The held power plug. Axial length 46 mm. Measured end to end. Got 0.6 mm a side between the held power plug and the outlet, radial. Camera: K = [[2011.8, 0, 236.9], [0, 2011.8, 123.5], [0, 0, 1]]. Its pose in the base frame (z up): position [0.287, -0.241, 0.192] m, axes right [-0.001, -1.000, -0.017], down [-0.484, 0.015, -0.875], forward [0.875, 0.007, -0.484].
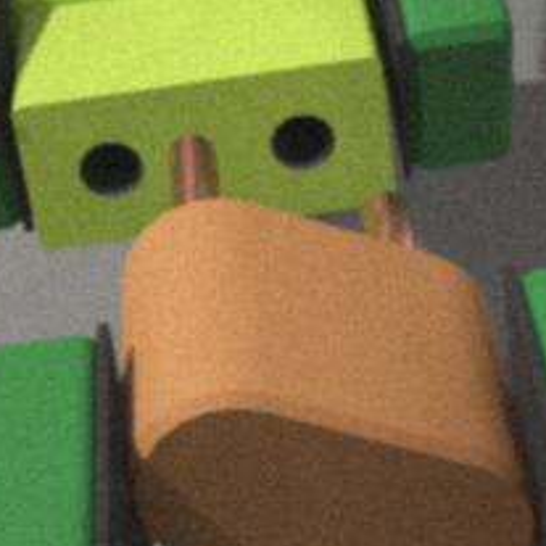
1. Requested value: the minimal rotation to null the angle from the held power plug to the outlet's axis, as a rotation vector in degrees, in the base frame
[0, 0, 0]
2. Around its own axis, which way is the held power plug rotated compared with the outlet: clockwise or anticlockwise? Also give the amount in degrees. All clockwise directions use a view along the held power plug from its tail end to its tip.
clockwise, 28 degrees
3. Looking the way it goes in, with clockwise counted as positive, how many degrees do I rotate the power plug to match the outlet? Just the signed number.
-28
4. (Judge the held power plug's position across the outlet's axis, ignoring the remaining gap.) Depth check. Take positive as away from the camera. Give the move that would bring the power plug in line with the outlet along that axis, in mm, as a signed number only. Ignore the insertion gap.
+3
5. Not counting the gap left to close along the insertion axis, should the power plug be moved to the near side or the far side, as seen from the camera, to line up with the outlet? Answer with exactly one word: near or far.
far
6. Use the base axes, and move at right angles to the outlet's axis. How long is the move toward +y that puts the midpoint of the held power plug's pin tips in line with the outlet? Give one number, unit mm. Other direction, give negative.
7
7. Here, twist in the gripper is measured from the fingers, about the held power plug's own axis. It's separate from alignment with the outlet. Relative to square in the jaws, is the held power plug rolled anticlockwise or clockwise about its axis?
clockwise
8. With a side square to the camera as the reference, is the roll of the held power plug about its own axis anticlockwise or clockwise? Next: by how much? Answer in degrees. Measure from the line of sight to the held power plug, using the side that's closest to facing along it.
clockwise, 28 degrees
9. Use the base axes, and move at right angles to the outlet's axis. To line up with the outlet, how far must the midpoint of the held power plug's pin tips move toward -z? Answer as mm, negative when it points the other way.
4
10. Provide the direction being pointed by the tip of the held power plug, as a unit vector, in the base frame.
[1.00, 0.05, 0.03]
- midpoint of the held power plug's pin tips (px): [289, 179]
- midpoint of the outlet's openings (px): [207, 156]
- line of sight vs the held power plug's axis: 32 degrees
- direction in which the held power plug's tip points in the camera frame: [-0.05, -0.51, 0.86]
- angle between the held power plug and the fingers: 0 degrees
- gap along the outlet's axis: 11 mm
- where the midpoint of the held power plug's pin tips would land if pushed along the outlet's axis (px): [280, 118]
